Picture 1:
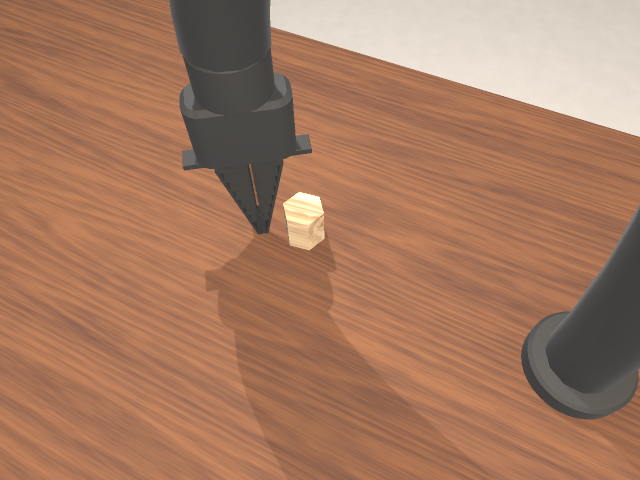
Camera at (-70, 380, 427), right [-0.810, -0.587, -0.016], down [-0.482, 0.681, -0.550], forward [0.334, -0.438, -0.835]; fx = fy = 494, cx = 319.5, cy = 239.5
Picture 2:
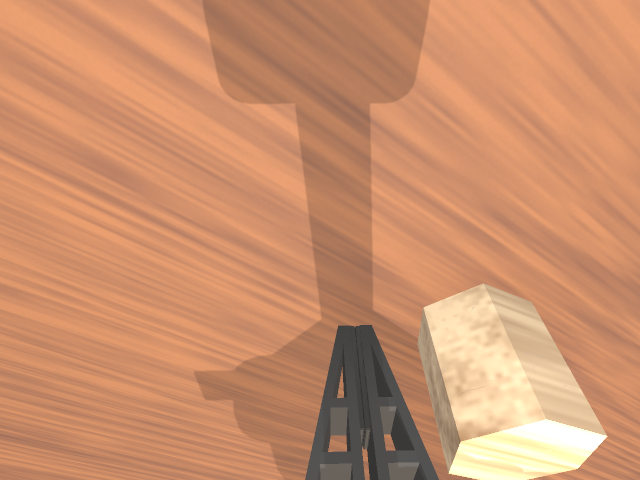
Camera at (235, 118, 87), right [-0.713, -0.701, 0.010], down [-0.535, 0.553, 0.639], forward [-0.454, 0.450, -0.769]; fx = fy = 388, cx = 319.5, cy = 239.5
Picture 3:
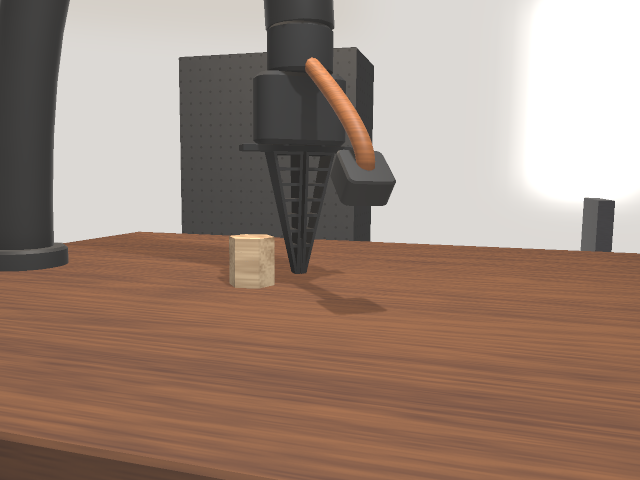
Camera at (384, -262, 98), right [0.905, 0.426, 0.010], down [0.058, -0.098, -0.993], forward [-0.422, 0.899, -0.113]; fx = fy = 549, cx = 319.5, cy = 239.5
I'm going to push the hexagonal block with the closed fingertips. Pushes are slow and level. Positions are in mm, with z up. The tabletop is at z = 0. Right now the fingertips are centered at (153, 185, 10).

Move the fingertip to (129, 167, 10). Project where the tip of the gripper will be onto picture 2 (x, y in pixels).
(441, 343)

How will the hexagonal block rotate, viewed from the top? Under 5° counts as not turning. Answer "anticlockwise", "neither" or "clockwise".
neither
